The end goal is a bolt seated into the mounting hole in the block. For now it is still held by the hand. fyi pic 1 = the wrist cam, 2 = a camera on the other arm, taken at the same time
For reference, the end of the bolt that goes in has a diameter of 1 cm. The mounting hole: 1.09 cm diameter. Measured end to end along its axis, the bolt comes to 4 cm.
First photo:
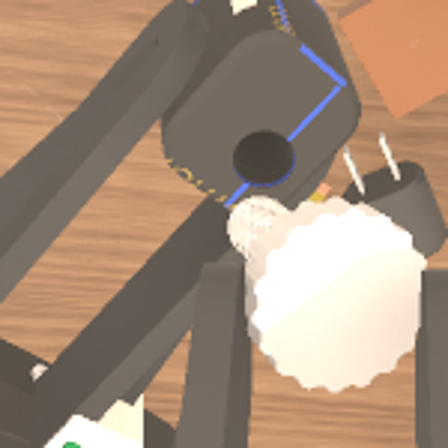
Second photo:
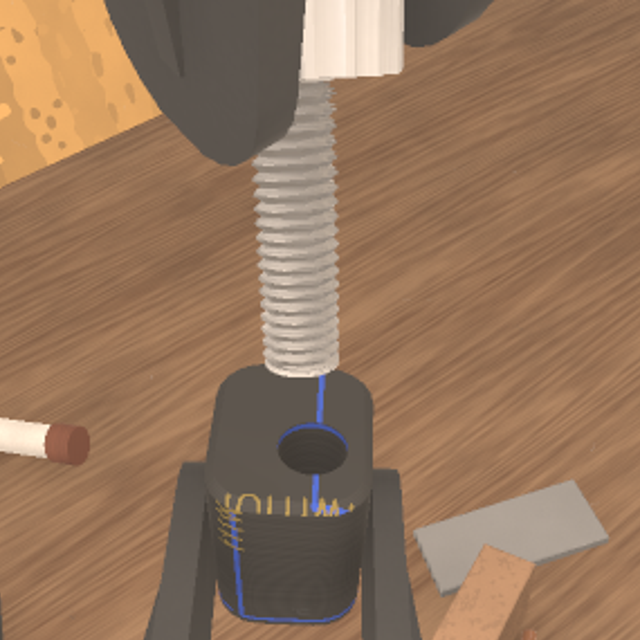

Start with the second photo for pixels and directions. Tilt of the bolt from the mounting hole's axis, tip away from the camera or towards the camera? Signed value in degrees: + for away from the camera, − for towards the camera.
-20
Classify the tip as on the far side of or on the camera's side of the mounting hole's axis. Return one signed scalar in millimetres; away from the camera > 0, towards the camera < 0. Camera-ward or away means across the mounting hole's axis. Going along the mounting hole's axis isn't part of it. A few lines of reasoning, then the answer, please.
The second photo: tip at x=302, y=364, mounting hole at x=312, y=448
The first photo: tip at x=257, y=226, mounting hole at x=264, y=159
Let g be the gap along the axis, d the offset away from the second photo's camera, and s the offset to the right in the second photo
s ≈ -1.9 mm
In the second photo it looks 10.8 mm out along the axis: 0.67 g + 0.74 d + 0.01 s = 10.8
In the first photo it looks 9.7 mm out along the axis: 0.5 g - 0.55 d + 0.67 s = 9.7
Solving: g = 19.1 mm, d = -2.6 mm
Answer: -2.6
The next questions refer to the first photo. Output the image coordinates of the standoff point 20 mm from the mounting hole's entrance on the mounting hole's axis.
x=278, y=223
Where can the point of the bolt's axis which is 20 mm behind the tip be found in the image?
x=296, y=260
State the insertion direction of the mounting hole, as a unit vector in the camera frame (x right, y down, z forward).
[-0.22, -0.66, 0.72]
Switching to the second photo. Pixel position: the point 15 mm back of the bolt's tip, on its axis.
x=297, y=245
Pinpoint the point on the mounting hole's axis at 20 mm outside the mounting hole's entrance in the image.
x=317, y=345
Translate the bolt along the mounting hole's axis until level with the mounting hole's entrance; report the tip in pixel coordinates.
x=300, y=460
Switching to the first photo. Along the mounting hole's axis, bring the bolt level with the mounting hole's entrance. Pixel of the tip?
x=245, y=165
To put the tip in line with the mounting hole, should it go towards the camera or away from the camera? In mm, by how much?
0.3 mm towards
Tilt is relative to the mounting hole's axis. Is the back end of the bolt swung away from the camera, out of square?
No
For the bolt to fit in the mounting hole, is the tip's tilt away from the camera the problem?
Yes
